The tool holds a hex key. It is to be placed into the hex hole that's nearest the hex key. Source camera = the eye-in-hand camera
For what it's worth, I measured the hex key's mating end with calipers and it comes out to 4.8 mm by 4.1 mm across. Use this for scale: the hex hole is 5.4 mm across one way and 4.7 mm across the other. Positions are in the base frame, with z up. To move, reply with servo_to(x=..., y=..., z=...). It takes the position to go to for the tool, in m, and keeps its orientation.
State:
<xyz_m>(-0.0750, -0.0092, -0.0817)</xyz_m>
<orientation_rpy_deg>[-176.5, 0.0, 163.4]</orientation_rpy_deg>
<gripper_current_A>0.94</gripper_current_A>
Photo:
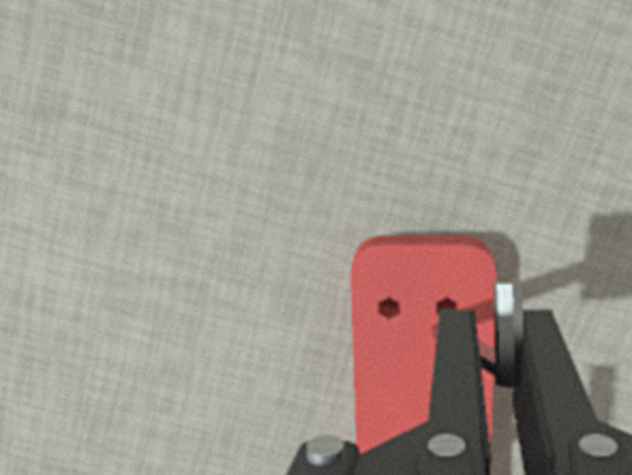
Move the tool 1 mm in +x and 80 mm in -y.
servo_to(x=-0.0740, y=-0.0892, z=-0.0817)
